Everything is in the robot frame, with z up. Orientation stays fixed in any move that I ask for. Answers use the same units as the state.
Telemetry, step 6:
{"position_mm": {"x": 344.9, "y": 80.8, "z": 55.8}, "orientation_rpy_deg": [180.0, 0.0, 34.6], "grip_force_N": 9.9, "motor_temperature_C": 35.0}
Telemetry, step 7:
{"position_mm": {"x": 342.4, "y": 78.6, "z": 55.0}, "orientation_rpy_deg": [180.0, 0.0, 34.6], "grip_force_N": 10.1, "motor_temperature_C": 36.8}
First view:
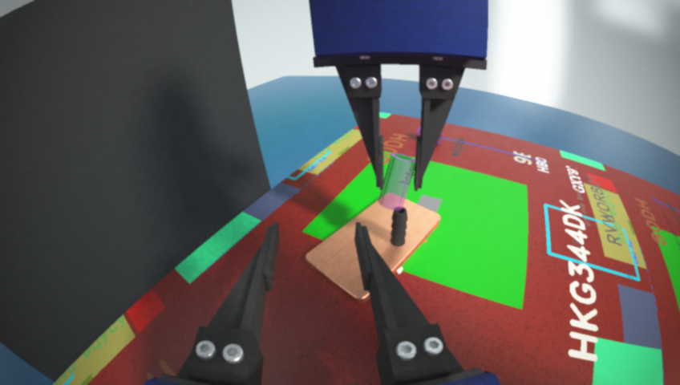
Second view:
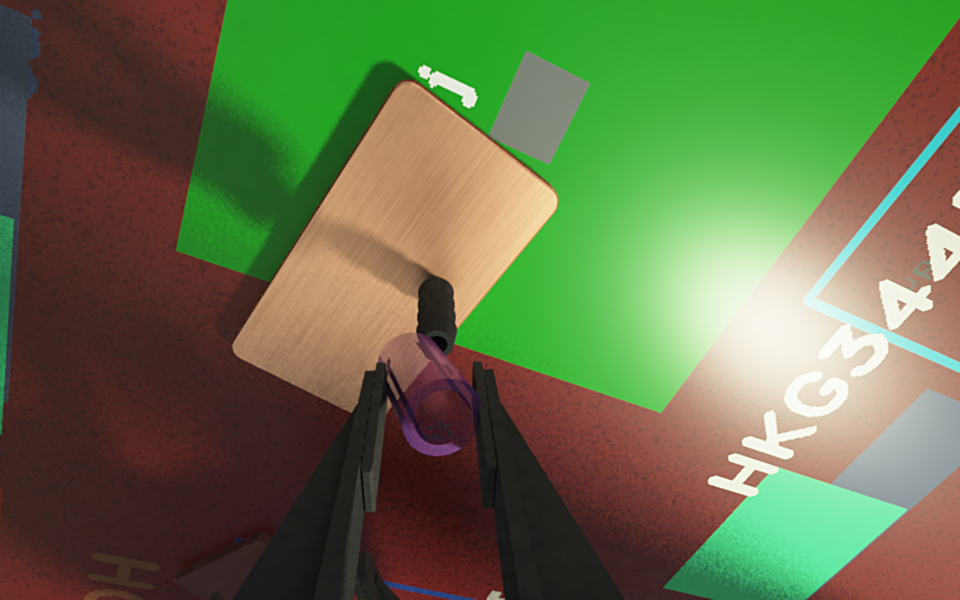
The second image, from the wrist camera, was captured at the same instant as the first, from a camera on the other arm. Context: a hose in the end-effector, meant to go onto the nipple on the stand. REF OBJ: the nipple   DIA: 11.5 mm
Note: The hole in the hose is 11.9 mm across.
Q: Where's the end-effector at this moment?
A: {"x": 342.4, "y": 78.6, "z": 55.0}
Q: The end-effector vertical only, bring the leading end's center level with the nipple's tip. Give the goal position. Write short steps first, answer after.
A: Now at {"x": 342.4, "y": 78.6, "z": 55.0}
Move by {"x": 0.0, "y": 0.0, "z": -6.1}
x: 342.4 + 0.0 = 342.4
y: 78.6 + 0.0 = 78.6
z: 55.0 - 6.1 = 48.9
Final answer: {"x": 342.4, "y": 78.6, "z": 48.9}
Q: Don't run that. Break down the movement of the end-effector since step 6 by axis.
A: {"x": -2.5, "y": -2.2, "z": -0.8}
